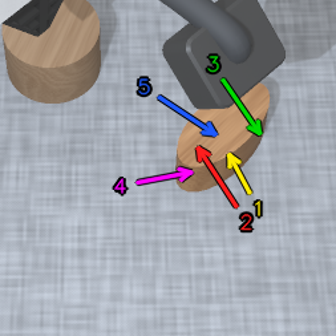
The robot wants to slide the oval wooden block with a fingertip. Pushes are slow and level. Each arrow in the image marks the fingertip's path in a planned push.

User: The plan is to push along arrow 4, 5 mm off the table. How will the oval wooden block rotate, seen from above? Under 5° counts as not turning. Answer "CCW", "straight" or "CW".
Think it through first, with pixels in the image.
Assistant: The push goes from [137, 182] to [190, 172].
In the image, it goes mostly right.
The center of mass is at [222, 136]. Projected to the push's height, it's at [221, 145].
The push's line passes below the center of mass.
Pushing right, below the center of mass, turns it counterclockwise.
Answer: CCW
